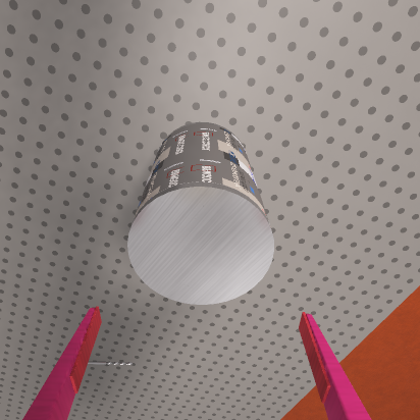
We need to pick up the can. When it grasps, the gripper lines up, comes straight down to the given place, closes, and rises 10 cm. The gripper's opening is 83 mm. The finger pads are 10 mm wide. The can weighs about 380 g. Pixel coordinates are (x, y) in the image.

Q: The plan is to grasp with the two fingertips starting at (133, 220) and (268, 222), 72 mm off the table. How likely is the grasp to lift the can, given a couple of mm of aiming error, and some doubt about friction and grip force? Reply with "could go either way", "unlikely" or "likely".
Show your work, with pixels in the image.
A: Way in: clear.
The fingers overlap it by 38 mm from their tips.
Width at the pads: 73 mm
Once gripped, the pads press on it head-on.
Weight: about 380 g
Center of mass: (200, 201), 5 mm horizontally from the middle of where it's gripped
The pads can hold that.
Answer: likely
